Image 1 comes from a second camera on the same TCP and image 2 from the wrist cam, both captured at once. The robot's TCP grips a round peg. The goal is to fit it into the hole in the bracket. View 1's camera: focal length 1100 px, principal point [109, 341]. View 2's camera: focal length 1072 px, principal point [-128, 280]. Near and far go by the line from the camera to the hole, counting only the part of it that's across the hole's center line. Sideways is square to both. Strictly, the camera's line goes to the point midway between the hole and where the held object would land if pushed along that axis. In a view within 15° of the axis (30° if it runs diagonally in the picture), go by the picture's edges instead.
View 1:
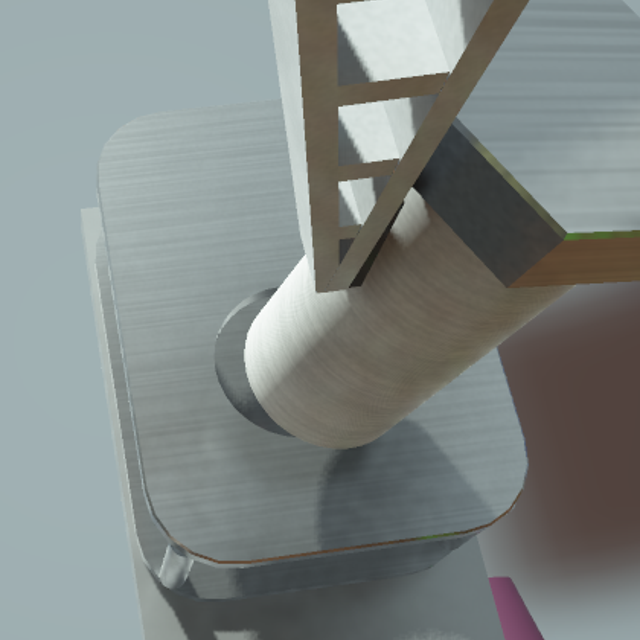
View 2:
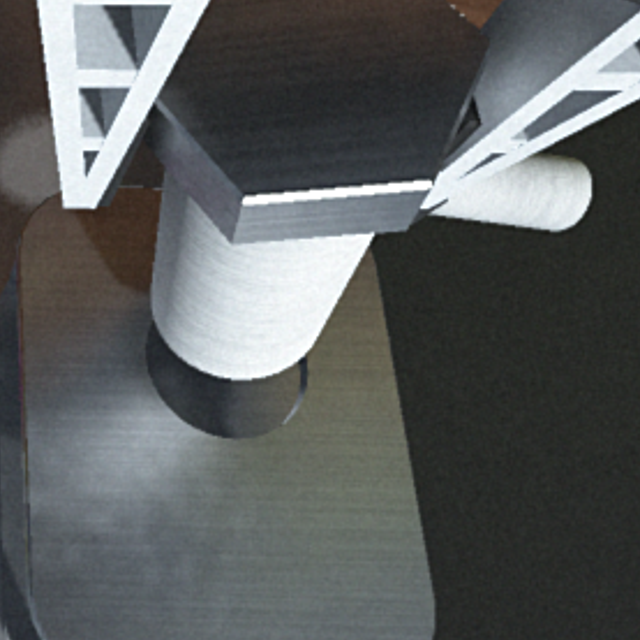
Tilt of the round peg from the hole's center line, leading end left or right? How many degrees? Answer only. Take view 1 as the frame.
left, 9°
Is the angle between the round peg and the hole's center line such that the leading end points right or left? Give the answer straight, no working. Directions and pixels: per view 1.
left
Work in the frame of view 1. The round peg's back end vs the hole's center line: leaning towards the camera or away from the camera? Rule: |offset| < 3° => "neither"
away
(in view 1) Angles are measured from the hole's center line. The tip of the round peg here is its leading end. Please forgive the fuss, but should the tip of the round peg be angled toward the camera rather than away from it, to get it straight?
No
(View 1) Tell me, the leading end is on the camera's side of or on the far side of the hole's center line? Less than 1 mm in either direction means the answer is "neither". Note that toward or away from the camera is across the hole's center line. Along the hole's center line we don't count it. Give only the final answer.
camera's side
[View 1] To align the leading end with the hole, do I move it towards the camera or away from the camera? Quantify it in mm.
away, 4.2 mm
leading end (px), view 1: [326, 367]
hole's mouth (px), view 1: [295, 359]
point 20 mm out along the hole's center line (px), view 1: [317, 311]
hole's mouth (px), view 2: [226, 359]
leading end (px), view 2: [236, 299]
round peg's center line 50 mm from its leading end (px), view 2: [283, 150]
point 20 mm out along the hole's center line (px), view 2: [268, 317]
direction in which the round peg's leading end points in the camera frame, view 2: [0.19, 0.38, 0.91]
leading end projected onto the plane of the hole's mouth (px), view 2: [213, 324]
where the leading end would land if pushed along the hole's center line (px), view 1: [312, 393]
